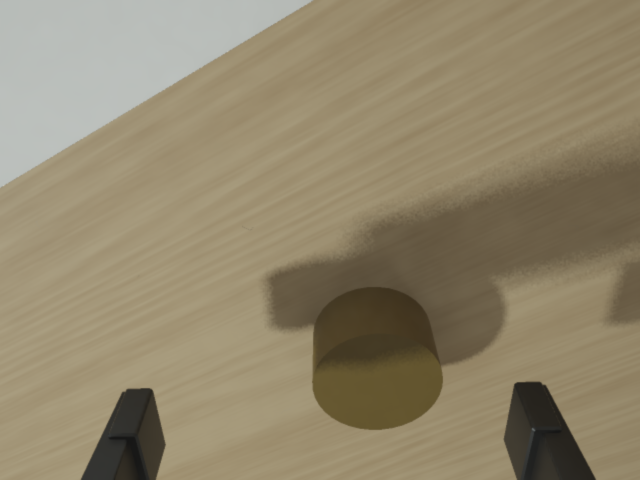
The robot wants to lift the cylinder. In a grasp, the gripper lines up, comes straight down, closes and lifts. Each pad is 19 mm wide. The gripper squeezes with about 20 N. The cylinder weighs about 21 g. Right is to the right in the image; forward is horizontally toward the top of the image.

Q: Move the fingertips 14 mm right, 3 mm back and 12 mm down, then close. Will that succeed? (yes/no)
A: no

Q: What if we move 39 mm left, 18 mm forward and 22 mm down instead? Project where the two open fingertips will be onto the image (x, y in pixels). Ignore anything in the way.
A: [28, 310] and [353, 303]

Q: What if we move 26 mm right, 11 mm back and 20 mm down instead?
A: [268, 391] and [571, 386]

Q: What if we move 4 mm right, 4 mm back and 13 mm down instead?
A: [187, 390] and [507, 385]

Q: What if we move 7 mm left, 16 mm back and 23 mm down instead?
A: [163, 394] and [457, 389]

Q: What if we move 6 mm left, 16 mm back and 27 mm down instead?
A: [169, 388] and [457, 383]

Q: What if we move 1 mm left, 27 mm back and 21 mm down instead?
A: [184, 428] and [471, 423]
